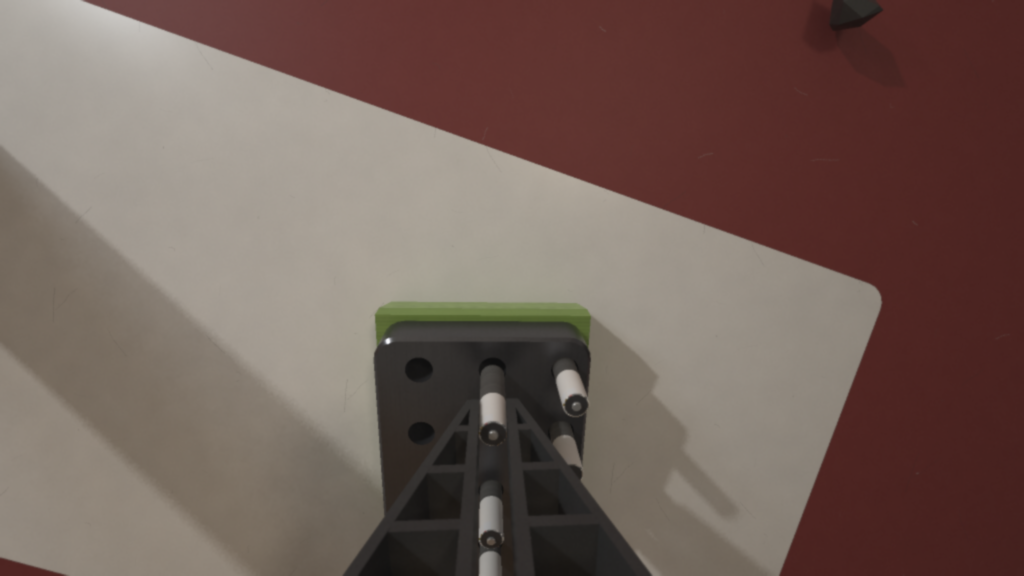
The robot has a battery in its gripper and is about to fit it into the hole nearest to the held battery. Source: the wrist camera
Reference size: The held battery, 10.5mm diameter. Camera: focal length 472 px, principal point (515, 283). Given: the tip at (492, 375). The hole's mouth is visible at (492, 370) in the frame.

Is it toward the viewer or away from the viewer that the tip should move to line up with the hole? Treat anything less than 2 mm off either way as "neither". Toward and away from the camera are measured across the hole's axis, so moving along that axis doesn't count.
toward

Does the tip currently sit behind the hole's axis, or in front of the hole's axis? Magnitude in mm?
behind, 2.6 mm

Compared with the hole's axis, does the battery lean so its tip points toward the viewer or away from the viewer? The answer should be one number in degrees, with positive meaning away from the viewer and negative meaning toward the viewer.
0

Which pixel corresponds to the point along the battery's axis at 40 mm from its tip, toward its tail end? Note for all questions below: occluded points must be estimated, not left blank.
(493, 427)

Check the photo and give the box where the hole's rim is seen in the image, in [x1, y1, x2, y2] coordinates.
[478, 357, 506, 382]

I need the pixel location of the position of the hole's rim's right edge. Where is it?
(506, 369)

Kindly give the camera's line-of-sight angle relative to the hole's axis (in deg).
28 degrees

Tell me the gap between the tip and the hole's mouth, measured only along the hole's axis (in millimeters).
0.2 mm

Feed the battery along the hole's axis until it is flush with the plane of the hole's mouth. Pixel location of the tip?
(492, 375)
